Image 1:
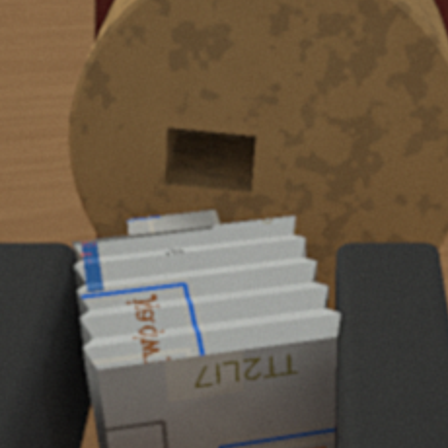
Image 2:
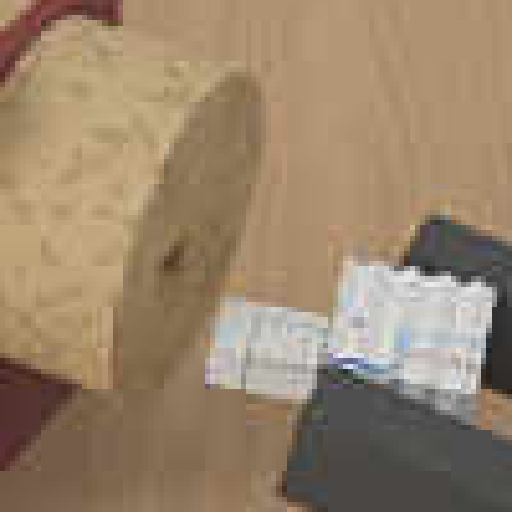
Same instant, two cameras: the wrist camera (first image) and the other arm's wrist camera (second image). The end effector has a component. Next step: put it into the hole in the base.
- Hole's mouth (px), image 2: (170, 270)
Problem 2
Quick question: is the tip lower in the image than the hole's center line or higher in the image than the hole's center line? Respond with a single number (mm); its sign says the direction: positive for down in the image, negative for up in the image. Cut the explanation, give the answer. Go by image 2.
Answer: 7.3
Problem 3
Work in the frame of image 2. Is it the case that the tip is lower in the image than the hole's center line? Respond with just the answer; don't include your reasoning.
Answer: Yes
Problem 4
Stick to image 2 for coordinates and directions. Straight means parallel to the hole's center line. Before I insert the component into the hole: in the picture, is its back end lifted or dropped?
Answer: Lifted
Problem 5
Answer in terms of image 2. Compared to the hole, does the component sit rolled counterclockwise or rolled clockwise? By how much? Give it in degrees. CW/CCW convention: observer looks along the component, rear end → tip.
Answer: 6 deg counterclockwise
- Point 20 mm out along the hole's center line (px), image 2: (293, 314)
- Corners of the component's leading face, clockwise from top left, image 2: (224, 299), (219, 334), (205, 379), (209, 344)
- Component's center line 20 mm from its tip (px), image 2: (347, 366)
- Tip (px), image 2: (214, 339)
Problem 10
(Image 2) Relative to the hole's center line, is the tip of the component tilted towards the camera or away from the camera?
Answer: Towards
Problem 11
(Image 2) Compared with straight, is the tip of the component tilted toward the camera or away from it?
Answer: The tip is tilted 10° toward the camera.
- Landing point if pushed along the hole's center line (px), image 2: (155, 317)
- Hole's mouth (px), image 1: (210, 160)
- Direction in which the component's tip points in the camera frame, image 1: [-0.23, -0.56, 0.79]
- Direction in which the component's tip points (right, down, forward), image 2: [-0.96, -0.23, 0.17]
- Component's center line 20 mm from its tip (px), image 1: (197, 329)
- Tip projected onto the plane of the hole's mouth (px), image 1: (181, 203)
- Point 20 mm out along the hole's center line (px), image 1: (197, 236)
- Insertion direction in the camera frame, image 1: [-0.01, -0.57, 0.82]
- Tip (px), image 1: (173, 240)
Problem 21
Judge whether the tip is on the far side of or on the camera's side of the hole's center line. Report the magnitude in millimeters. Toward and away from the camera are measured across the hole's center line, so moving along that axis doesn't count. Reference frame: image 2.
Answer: 1.2 mm to the far side
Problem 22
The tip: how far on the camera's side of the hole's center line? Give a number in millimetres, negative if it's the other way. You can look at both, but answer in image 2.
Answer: -1.2
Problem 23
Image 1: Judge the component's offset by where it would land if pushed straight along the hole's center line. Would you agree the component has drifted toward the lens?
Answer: No
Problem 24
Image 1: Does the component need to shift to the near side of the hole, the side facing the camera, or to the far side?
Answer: near
